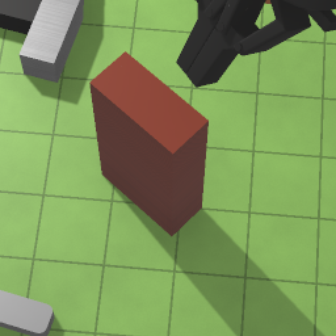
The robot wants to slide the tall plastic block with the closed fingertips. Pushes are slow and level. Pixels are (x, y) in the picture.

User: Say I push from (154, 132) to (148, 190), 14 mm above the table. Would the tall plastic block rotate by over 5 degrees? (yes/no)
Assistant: yes
